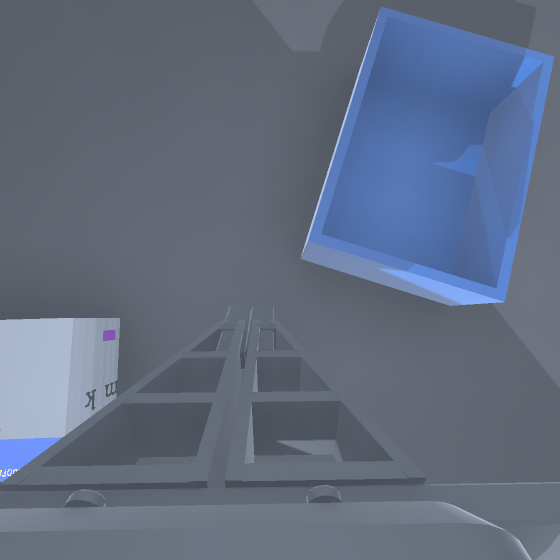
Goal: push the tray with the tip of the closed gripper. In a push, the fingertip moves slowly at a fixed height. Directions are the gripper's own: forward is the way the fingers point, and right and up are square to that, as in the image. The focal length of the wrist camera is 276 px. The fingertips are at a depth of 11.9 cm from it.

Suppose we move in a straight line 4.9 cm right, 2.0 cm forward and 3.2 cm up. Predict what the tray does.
It slides along with almost no turn.

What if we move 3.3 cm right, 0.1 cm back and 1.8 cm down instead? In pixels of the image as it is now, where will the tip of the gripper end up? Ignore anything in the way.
(324, 348)
